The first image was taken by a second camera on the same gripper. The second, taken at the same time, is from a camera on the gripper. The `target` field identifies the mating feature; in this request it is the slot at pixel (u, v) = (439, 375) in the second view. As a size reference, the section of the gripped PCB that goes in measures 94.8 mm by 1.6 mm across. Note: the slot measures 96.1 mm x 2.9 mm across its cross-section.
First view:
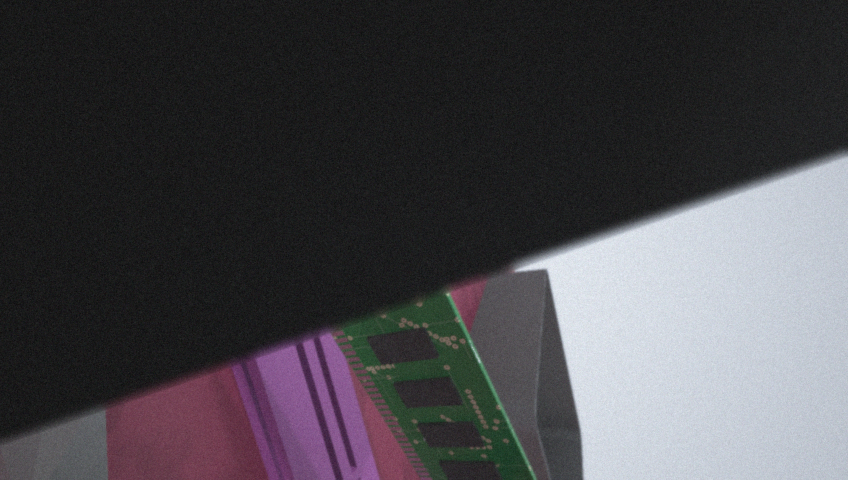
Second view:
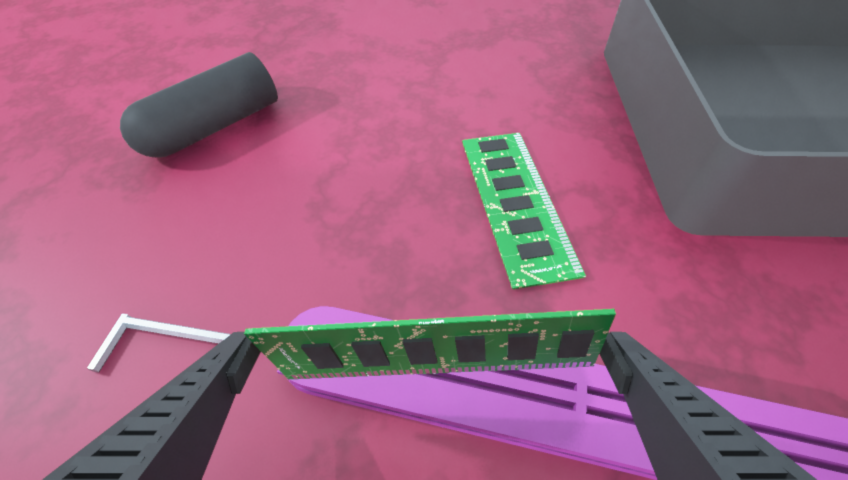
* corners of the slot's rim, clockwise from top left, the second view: (317, 343), (572, 402), (572, 410), (314, 350)
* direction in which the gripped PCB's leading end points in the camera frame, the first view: [-0.87, 0.25, 0.43]

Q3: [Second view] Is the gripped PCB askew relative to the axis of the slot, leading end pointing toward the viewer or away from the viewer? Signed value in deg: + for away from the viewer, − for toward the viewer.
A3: -1
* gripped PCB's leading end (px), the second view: (436, 371)
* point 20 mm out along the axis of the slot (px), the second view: (440, 353)

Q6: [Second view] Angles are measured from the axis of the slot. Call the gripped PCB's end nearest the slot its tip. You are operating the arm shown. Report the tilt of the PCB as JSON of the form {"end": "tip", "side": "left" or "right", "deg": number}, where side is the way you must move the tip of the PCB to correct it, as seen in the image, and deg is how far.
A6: {"end": "tip", "side": "left", "deg": 7}

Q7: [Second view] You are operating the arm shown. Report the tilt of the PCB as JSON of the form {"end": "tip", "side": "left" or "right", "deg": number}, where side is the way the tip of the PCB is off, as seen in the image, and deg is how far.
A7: {"end": "tip", "side": "right", "deg": 7}
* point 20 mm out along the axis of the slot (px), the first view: (356, 346)
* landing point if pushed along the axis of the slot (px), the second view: (435, 393)
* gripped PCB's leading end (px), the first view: (349, 359)
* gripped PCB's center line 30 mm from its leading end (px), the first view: (459, 344)
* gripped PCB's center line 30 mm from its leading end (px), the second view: (424, 326)

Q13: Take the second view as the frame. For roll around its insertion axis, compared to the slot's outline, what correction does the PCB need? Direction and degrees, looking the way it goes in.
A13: Clockwise 13°

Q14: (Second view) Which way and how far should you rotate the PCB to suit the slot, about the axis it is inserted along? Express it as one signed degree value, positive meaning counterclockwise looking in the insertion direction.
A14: -13°
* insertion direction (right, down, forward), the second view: [0.00, 0.60, 0.80]
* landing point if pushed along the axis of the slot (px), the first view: (283, 359)
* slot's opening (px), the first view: (299, 347)

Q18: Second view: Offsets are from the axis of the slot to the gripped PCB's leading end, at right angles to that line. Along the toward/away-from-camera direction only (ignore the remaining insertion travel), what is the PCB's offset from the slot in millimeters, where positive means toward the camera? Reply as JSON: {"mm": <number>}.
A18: {"mm": 7}

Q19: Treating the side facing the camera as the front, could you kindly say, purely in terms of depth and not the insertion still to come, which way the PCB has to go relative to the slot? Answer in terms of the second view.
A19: Toward the back

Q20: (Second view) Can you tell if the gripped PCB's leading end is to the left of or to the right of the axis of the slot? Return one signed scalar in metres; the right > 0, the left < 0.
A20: -0.001

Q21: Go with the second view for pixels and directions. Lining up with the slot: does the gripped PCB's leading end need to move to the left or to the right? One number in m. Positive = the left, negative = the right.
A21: -0.001

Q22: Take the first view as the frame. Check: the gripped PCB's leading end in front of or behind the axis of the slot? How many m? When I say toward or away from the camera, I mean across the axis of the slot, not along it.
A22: in front, 0.006 m

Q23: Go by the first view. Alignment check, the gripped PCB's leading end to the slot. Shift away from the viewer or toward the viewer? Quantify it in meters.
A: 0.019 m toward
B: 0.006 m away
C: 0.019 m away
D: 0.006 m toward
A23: B
